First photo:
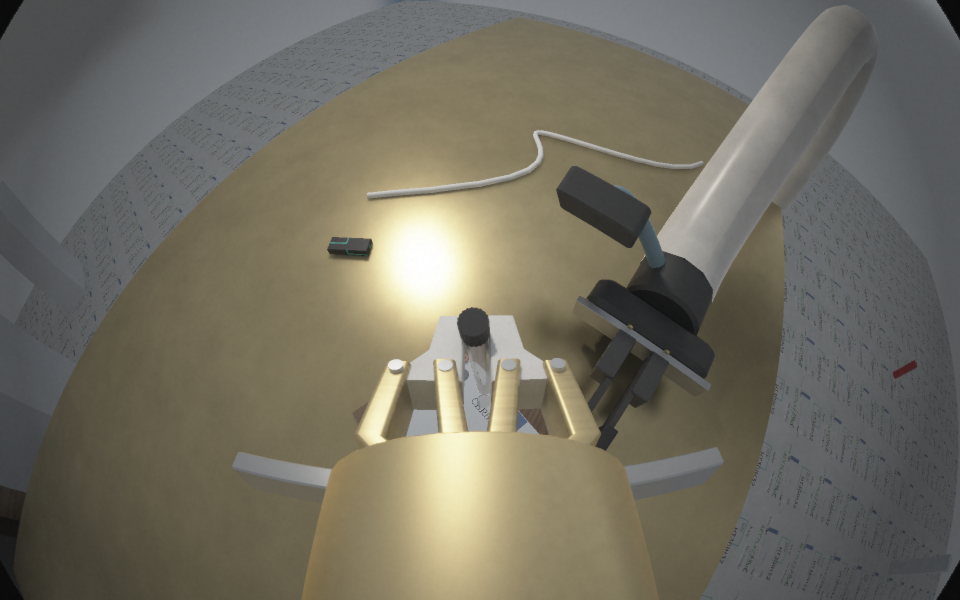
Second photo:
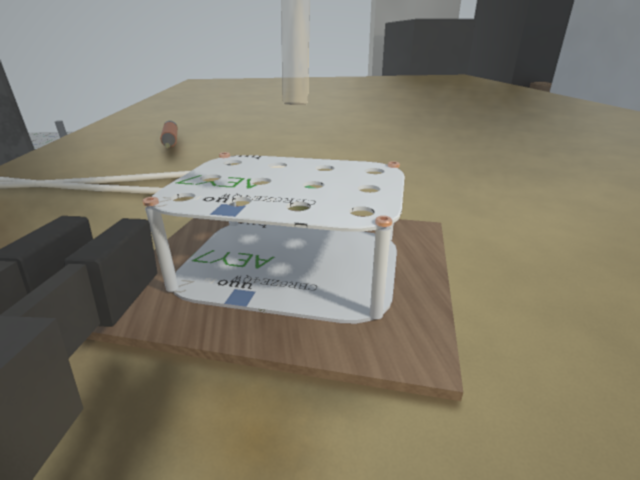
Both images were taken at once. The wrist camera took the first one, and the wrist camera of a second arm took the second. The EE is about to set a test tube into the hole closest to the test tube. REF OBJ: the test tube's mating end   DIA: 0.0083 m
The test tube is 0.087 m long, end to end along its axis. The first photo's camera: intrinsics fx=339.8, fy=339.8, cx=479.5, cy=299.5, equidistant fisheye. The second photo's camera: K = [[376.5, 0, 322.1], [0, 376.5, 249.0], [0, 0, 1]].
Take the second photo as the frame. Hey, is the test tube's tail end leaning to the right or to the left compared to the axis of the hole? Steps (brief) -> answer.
Tip at (295, 103)
20 mm back along its center line: (295, 31)
If it were straight, that would be at (292, 31)
The difference has a component of 3.2 px to the right
At about 3.41 px/mm, that's 3.2 / 3.41 = 0.9 mm
Its tail end leans asin(0.9 / 20) = 3° that way, so its tip points to the left
Final answer: right

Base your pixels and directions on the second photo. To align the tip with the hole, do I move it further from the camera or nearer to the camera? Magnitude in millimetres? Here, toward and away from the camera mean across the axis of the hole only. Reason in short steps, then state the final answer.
Tip at (295, 103), hole at (298, 206)
Gap along the axis ≈ 35.4 mm
Pushed straight in, it lands at (299, 206)
Its miss has a component of 0.2 px nearer to the camera
Scale that way ≈ 1.08 px/mm
Offset = 0.2 / 1.08 = 0.2 mm
Final answer: further, 0.2 mm

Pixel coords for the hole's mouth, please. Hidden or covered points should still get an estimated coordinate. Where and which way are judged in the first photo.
(483, 401)

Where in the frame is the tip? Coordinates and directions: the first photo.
(484, 387)

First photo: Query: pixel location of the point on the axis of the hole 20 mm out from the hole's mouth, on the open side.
(484, 394)

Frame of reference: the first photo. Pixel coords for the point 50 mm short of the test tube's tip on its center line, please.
(479, 359)

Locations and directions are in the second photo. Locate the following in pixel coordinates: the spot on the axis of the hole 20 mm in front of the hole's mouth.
(296, 151)

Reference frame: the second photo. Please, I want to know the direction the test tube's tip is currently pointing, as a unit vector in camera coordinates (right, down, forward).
[-0.04, 0.89, 0.46]

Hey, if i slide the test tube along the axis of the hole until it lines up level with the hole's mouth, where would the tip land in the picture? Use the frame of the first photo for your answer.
(483, 400)

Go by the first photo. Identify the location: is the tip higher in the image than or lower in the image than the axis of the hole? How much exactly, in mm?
higher, 0.2 mm
